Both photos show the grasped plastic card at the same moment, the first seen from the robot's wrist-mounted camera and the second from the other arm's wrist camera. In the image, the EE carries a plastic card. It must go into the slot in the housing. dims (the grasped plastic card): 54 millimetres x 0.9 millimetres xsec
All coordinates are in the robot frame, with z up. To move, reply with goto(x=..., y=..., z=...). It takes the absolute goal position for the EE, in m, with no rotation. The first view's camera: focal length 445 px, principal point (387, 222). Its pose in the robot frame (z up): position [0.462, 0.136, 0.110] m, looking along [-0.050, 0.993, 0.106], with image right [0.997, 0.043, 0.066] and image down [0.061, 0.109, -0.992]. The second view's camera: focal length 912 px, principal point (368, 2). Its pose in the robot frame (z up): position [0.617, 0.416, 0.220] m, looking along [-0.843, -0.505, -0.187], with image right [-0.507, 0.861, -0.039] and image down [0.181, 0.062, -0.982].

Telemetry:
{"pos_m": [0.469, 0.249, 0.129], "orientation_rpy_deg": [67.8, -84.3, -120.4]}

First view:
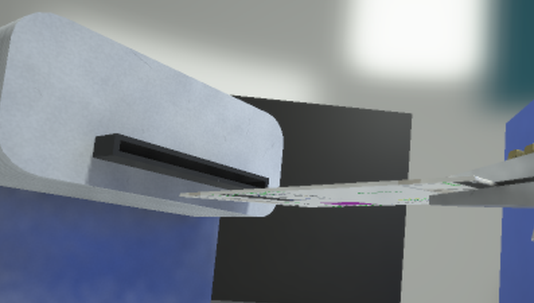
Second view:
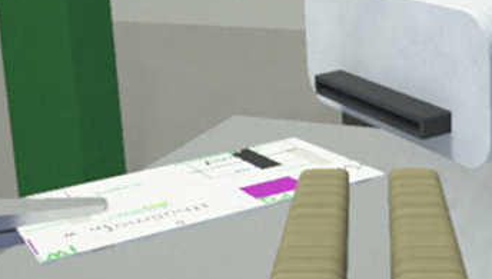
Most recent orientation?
[67.8, -84.3, -120.4]
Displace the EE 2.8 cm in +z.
goto(x=0.469, y=0.249, z=0.157)
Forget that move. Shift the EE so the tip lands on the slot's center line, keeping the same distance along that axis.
goto(x=0.465, y=0.241, z=0.139)
